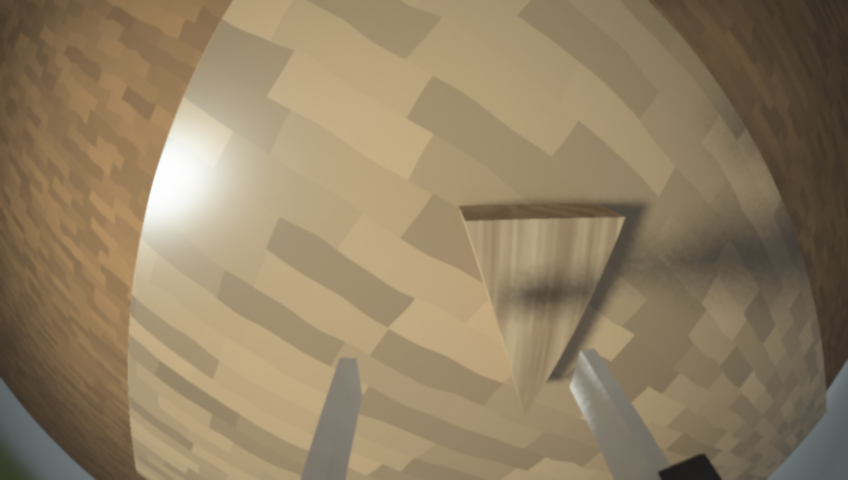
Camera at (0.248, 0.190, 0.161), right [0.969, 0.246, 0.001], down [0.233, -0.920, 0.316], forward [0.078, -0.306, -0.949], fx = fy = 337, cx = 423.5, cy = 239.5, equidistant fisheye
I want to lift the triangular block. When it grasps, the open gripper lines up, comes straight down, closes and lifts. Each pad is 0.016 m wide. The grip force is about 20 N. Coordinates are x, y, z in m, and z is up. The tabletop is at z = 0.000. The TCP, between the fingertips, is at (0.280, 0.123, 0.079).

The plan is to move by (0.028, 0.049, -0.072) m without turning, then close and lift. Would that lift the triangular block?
No.
